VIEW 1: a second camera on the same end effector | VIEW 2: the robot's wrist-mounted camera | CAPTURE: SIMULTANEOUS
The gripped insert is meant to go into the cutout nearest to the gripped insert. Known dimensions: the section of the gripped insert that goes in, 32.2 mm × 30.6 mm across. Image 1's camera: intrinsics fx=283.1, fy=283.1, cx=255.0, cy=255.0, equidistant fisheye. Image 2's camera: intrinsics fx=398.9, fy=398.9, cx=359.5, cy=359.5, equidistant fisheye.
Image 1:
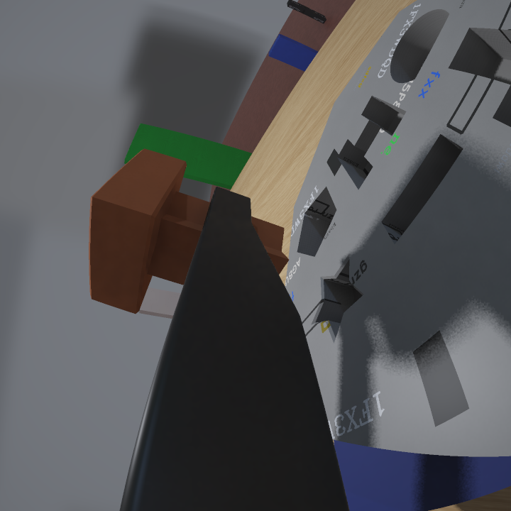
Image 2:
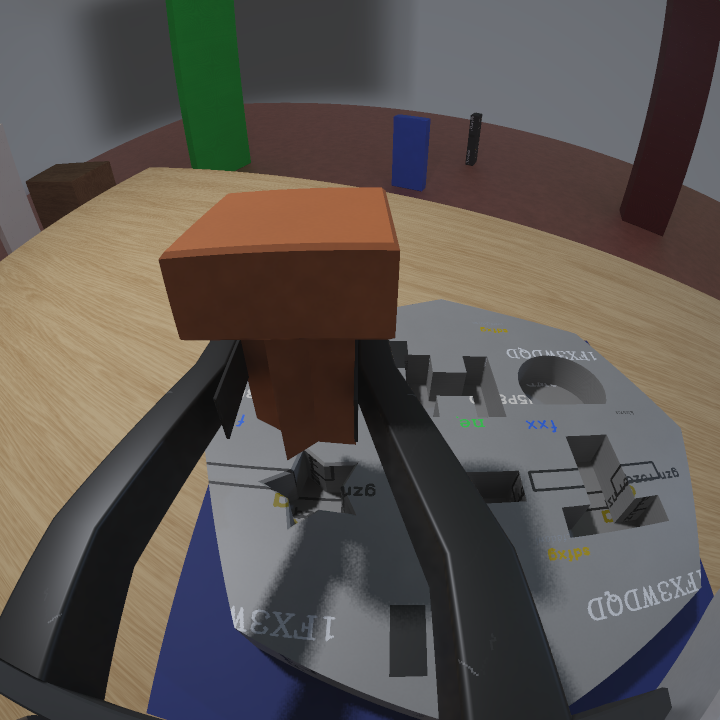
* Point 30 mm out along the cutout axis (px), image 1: (269, 279)
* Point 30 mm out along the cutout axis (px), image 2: (303, 428)
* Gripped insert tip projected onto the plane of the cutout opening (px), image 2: (318, 476)

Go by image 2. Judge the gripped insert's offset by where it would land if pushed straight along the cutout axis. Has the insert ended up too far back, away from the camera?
Yes

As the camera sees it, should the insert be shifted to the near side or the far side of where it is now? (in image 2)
the near side
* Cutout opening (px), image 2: (312, 485)
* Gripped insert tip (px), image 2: (310, 419)
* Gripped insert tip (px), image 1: (271, 269)

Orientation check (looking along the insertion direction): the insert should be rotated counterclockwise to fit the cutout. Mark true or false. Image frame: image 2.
False
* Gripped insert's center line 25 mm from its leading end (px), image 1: (209, 250)
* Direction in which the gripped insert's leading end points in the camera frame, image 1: [0.93, 0.29, 0.23]
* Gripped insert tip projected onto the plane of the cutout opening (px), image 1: (334, 288)

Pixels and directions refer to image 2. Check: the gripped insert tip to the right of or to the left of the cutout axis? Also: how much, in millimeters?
3 mm right
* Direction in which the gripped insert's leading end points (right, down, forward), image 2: [0.00, 0.79, 0.61]
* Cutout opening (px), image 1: (334, 298)

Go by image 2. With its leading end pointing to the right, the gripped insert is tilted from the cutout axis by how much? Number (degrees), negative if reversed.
0
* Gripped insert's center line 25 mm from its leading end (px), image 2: (303, 353)
